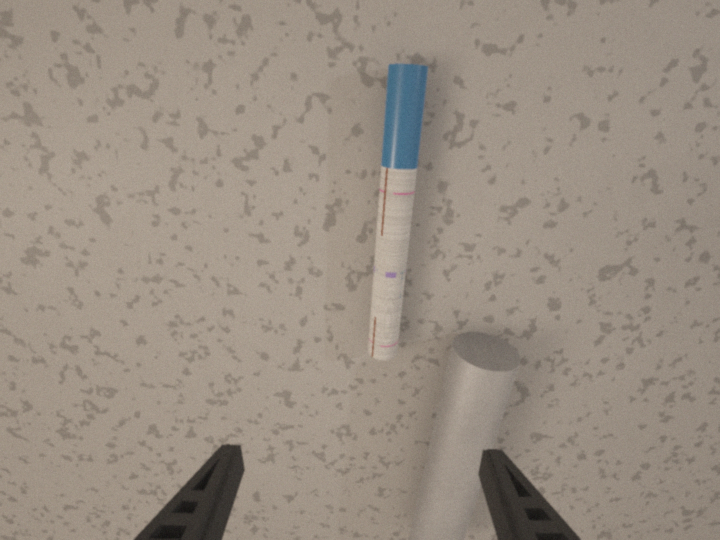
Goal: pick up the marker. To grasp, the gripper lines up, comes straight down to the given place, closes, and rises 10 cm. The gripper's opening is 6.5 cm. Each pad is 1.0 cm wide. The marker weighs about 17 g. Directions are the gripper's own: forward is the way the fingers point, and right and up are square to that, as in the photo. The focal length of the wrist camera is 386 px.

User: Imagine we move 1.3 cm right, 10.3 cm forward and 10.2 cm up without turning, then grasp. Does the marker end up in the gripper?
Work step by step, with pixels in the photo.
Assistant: Open fingertips: (319, 69) and (477, 70)
Their height above the table: 0.6 cm
Way in: clear.
The fingers overlap it by 1.0 cm from their tips.
Width at the pads: 1.5 cm
Once gripped, the pads press on it head-on.
Weight: about 17 g
Center of mass: (393, 229), 6.8 cm horizontally from the middle of where it's gripped
The pads can hold that.
Answer: Yes

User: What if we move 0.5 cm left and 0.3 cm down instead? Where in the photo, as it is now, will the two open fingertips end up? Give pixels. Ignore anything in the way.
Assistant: (227, 464) and (460, 469)

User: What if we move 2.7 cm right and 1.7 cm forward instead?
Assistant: (345, 413) and (552, 416)

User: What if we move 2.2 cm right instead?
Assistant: (322, 458) and (560, 463)

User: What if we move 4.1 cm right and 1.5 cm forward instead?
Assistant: (389, 418) and (600, 422)

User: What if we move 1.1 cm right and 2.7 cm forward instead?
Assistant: (298, 390) and (490, 393)

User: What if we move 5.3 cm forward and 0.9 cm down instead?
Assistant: (283, 363) and (442, 366)
